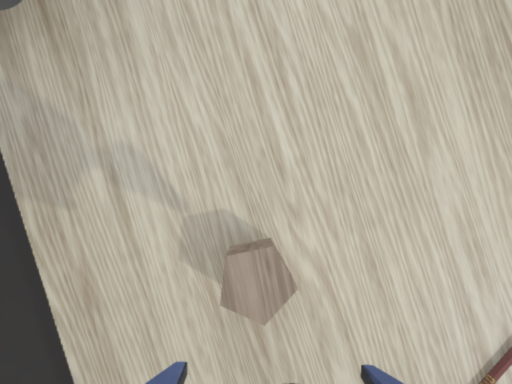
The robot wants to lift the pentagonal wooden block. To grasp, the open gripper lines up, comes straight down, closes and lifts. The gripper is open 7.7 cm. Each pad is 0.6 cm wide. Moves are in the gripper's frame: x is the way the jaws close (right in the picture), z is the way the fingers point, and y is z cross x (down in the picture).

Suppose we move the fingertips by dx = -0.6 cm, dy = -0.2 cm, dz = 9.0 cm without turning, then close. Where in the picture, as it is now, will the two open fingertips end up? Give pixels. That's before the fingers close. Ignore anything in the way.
(204, 298) and (312, 300)

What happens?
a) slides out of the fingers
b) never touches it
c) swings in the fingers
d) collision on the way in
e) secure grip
e

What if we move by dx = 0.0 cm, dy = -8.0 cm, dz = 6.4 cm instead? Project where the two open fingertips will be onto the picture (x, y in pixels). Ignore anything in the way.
(210, 189) and (331, 191)

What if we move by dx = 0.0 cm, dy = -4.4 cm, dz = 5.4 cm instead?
(207, 248) and (333, 251)

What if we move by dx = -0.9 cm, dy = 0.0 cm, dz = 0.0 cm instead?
(168, 367) and (341, 370)

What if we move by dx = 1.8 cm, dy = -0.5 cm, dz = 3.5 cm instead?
(233, 325) and (373, 328)

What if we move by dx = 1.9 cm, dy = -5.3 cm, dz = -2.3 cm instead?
(229, 259) and (434, 263)

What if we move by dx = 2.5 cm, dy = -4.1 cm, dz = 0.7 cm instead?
(246, 272) and (411, 275)
